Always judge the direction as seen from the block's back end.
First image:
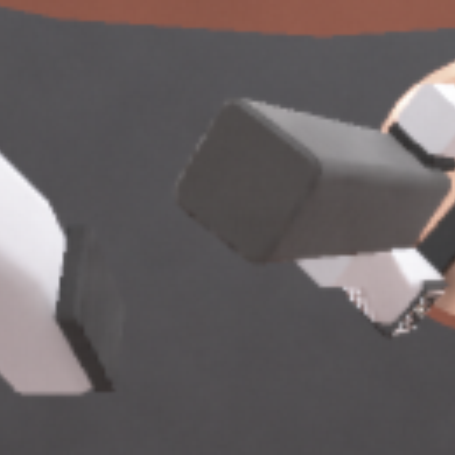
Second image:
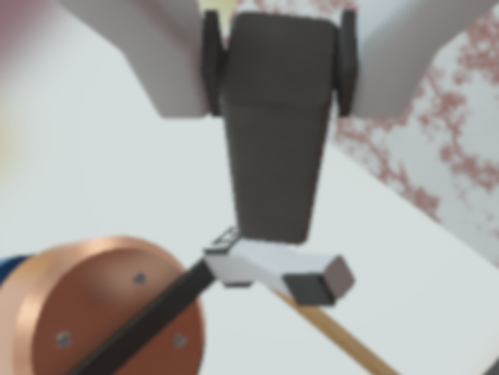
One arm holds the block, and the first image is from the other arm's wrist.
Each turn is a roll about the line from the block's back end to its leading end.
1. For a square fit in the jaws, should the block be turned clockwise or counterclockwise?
counterclockwise
